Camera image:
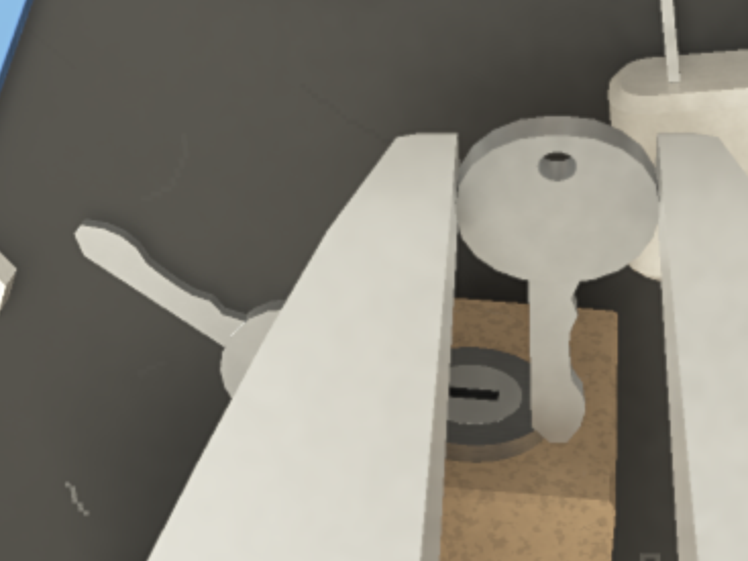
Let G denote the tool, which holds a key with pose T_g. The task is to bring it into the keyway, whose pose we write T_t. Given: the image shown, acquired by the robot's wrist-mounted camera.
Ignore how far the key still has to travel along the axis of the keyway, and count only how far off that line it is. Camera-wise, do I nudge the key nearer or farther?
farther
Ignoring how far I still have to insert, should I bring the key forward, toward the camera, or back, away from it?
I should bring it back.
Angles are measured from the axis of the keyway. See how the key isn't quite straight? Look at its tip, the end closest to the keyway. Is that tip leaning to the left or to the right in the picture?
Right
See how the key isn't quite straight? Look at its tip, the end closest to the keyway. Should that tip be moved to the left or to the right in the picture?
Left
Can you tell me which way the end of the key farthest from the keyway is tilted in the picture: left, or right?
Left
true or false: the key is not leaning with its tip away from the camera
false
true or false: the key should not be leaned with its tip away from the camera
true
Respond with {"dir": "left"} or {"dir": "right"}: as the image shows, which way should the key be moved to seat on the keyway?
{"dir": "left"}
